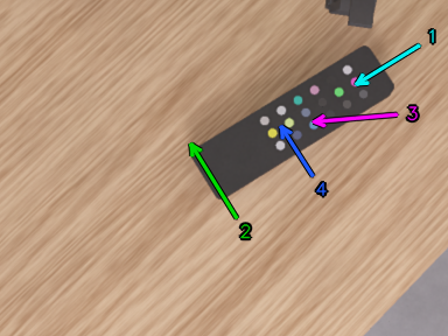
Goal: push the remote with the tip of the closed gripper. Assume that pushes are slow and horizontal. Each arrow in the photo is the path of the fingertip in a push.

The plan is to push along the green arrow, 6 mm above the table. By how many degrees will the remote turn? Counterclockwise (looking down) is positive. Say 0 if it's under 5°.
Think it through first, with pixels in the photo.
The push goes from (236, 217) to (191, 144).
In the photo, it goes mostly up.
The center of mass is at (293, 122).
The push's line passes left of the center of mass.
Pushing up, left of the center of mass, turns it clockwise.
Answer: -31
